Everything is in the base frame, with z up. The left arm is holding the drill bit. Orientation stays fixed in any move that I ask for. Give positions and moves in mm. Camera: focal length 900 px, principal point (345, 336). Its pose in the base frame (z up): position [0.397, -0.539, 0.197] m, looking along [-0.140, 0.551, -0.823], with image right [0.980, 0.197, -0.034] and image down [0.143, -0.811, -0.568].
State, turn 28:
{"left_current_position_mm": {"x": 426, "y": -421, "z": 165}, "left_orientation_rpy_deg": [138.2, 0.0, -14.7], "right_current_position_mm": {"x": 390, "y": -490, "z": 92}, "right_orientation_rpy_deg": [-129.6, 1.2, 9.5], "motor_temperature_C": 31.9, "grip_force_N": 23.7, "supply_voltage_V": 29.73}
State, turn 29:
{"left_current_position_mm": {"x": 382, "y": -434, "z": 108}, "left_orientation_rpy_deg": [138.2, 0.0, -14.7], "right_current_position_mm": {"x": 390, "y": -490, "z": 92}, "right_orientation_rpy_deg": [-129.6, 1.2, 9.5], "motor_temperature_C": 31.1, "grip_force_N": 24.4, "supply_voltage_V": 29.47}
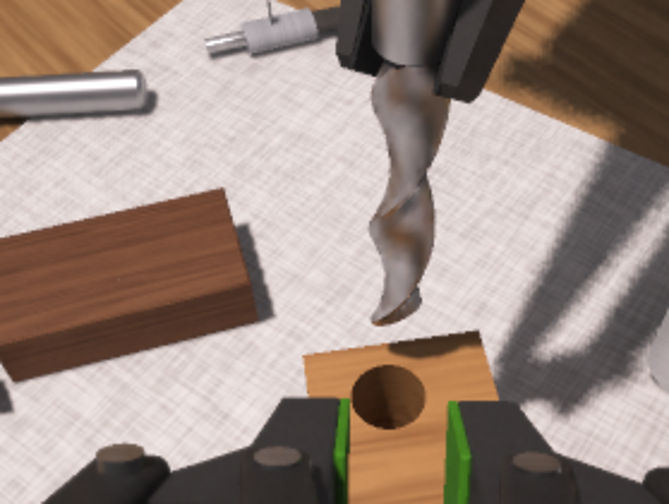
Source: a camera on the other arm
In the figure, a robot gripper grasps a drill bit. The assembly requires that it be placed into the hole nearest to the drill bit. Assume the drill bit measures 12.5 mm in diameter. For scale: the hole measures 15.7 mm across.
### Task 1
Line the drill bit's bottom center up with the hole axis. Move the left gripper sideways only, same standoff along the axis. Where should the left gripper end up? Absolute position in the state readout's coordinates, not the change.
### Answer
{"x": 383, "y": -448, "z": 108}
